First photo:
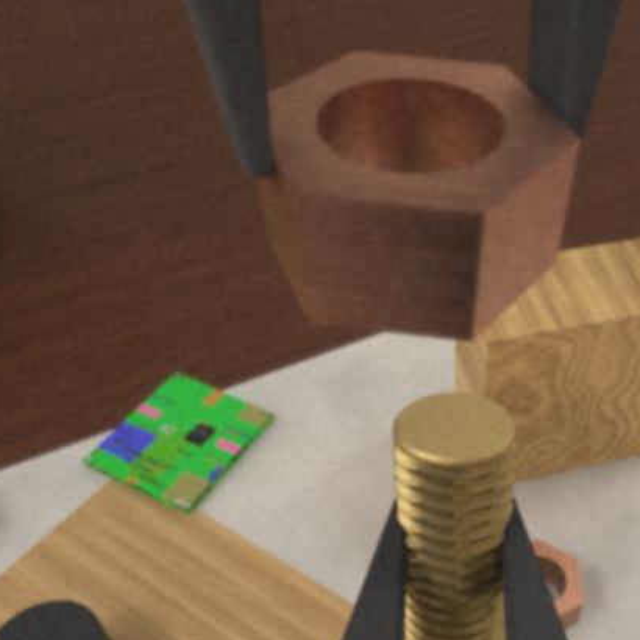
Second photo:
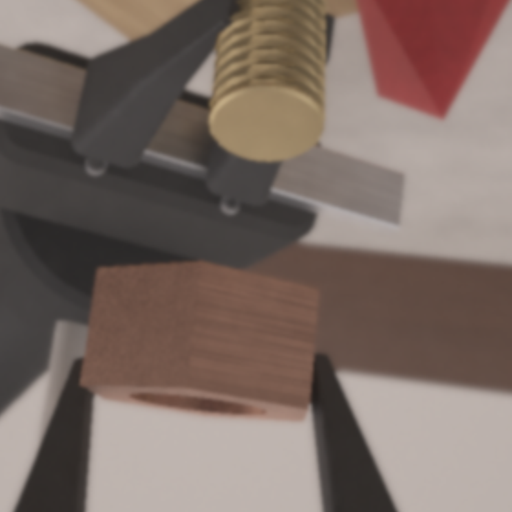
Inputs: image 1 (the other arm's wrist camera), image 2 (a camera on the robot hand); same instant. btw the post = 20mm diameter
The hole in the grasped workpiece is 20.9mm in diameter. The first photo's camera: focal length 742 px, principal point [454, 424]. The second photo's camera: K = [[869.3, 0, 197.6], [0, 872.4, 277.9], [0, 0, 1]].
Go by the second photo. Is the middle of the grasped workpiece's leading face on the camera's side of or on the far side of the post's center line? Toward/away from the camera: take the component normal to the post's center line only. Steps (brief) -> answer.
The second photo: leading end at [211, 293], post at [266, 127]
The first photo: leading end at [410, 249], post at [454, 422]
Let g be the gap along the axis, d the offset away from the second photo's camera, and s the offset to the right in the second photo
s ≈ -7.2 mm
In the second photo it looks 25.2 mm out along the axis: 0.77 g + 0.63 d + 0.02 s = 25.2
In the first photo it looks 22.0 mm out along the axis: 0.83 g - 0.52 d + 0.21 s = 22.0
Solving: g = 30.3 mm, d = 3.2 mm
Answer: far side
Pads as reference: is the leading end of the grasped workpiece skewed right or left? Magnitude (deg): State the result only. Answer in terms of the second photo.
right, 8°
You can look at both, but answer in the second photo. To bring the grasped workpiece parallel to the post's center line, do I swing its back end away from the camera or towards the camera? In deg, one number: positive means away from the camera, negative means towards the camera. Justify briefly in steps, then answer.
If it were straight, the grasped workpiece would be seen about 62° from end-on
It's seen about 77° from end-on
Its back end leans 77 - 62 = 15° away from the camera, so its leading end points towards the camera
Answer: -15
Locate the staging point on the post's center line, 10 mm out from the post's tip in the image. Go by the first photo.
[454, 367]
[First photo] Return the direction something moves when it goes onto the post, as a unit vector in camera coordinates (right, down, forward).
[0.00, 0.83, 0.56]
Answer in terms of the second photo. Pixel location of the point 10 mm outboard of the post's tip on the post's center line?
[264, 176]
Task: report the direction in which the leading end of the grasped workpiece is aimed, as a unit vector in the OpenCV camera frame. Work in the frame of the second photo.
[0.12, -0.96, 0.24]
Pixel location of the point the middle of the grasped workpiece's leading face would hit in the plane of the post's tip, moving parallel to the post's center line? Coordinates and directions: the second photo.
[223, 136]
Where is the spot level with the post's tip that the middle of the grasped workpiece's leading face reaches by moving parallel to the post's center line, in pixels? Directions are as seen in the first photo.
[417, 443]
